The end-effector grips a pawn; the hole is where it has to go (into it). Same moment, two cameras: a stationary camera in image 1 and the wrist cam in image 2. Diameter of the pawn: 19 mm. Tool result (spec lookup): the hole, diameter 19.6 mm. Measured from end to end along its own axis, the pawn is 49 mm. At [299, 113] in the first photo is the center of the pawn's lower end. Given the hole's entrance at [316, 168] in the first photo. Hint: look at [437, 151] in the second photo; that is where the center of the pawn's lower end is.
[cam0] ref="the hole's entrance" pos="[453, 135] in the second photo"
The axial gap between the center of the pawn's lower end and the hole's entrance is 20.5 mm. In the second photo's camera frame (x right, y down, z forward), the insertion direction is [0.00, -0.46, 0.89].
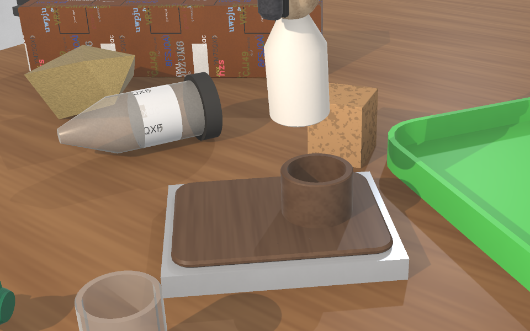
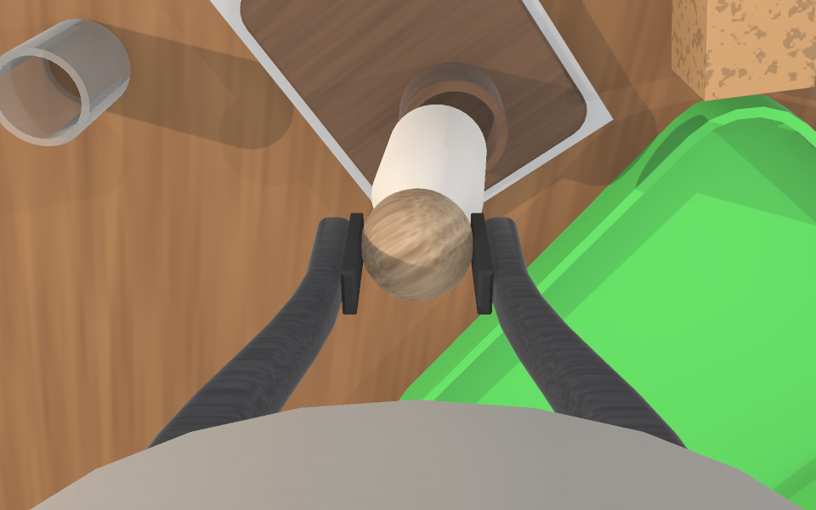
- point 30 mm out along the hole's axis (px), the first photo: [316, 83]
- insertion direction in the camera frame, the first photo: [0.04, 0.89, 0.45]
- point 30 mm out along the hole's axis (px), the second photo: [459, 188]
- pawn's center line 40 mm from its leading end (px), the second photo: [417, 244]
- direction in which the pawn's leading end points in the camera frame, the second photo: [0.10, -0.47, 0.88]
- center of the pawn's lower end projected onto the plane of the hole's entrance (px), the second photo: [435, 118]
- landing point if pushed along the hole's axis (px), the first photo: [300, 171]

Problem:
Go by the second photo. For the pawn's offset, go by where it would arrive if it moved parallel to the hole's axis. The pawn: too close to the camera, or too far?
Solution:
Too close

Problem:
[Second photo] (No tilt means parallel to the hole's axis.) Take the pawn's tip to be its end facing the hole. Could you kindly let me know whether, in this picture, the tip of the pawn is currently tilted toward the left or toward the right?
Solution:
The tip is tilted toward the right.

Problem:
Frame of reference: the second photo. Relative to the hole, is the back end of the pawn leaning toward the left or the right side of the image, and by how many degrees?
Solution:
Toward the left side, 6 degrees

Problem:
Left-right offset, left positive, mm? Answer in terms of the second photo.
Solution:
3.5 mm

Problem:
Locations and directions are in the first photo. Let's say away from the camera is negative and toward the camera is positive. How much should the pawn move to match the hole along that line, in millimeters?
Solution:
-1.6 mm

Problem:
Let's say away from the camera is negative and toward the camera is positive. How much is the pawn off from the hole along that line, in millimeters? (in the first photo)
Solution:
+1.6 mm

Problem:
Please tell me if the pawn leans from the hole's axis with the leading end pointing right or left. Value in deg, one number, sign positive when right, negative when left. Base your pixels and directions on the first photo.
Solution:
2
